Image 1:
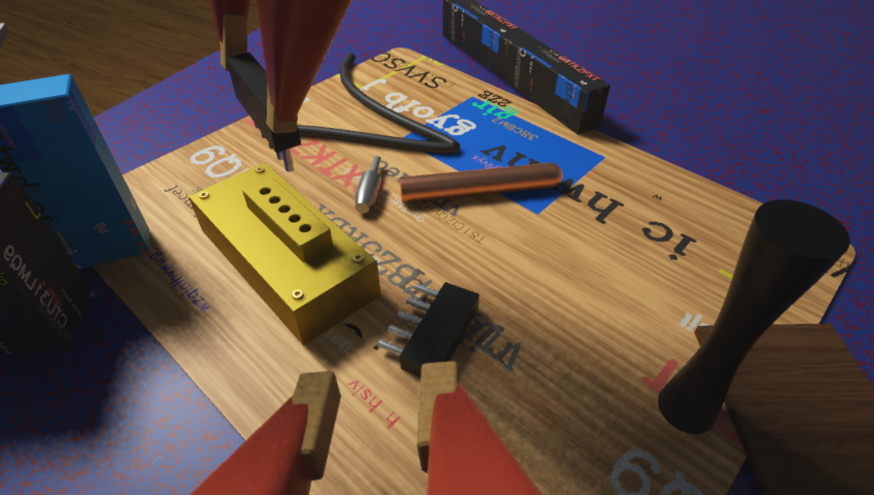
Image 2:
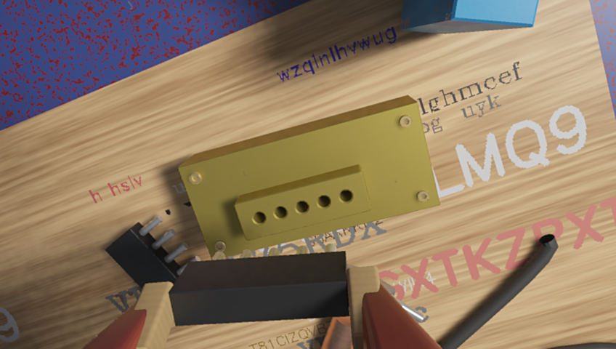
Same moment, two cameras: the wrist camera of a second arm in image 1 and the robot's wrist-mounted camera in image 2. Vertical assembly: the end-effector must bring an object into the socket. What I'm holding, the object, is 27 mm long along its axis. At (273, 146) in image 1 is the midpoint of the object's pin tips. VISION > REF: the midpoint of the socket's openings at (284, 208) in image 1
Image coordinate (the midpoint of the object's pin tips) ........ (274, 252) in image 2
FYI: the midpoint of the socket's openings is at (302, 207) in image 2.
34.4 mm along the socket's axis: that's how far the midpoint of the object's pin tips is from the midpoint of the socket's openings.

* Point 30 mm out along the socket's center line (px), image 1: (269, 149)
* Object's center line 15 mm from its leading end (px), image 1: (265, 111)
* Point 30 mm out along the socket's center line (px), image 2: (294, 242)
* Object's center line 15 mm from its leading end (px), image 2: (266, 278)
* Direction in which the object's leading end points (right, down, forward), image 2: [0.07, -0.28, 0.96]
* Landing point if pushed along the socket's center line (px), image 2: (286, 210)
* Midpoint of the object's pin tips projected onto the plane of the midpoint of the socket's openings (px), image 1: (291, 215)
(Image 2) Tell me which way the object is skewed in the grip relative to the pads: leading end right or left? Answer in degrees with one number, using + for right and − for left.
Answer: 1
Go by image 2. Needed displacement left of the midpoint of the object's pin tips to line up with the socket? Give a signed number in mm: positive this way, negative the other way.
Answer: -5
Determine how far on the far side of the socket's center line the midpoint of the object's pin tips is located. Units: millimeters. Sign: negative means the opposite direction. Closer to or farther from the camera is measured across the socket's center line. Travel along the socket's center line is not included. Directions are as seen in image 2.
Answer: 2
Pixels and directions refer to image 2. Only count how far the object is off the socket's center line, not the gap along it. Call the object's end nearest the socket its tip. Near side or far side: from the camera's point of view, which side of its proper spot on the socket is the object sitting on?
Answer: Far side
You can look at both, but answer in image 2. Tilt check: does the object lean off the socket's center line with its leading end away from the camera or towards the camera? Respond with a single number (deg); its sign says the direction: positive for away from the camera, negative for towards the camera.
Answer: -1
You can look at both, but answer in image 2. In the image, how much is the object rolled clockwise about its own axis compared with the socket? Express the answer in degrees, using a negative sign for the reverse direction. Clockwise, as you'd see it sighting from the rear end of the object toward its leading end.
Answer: 10
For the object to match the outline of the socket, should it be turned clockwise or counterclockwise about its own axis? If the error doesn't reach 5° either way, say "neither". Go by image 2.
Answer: Counterclockwise
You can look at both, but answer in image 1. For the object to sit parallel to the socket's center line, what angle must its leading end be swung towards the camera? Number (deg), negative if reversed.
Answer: 1
